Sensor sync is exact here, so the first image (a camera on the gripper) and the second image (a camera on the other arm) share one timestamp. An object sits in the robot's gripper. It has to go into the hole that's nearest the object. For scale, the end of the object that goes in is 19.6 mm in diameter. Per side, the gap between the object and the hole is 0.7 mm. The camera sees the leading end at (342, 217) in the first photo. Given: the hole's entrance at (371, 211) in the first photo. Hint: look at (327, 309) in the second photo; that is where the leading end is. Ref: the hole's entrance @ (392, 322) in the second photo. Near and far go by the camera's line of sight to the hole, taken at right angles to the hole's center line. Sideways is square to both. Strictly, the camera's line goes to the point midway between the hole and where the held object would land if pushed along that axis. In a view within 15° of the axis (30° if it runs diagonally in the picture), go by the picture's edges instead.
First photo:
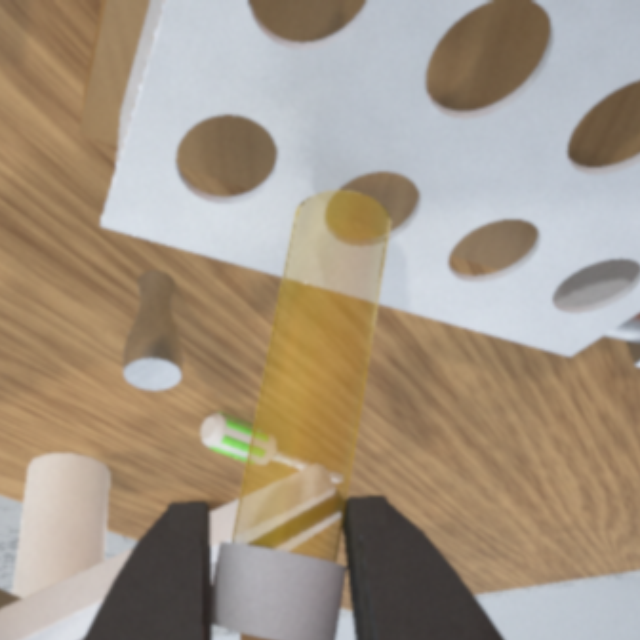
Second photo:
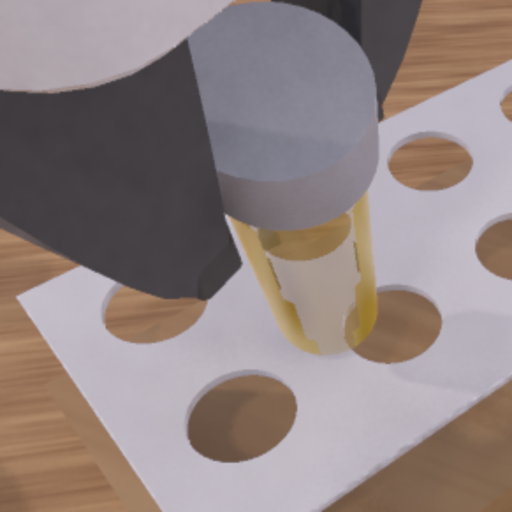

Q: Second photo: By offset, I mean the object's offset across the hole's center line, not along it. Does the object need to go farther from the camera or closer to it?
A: Farther from the camera, by 1 mm.

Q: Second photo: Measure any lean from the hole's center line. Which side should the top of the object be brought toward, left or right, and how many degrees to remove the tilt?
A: Left, 2°

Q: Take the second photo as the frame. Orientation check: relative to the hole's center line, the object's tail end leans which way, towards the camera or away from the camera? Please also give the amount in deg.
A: towards, 19 degrees

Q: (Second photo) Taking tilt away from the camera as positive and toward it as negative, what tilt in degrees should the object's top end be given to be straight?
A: +19°

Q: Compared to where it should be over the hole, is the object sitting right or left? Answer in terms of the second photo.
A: left

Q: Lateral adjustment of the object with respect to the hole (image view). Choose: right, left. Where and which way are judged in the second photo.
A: Right
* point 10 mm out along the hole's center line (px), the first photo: (377, 244)
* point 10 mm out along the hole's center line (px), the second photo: (387, 295)
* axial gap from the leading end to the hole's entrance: 1.0 cm
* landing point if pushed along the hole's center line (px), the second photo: (335, 338)
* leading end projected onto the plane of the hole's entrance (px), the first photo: (337, 182)

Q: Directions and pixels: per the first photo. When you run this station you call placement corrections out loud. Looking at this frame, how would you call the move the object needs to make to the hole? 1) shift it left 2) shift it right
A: 2

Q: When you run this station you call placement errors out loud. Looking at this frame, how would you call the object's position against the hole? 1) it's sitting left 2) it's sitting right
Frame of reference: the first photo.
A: 1
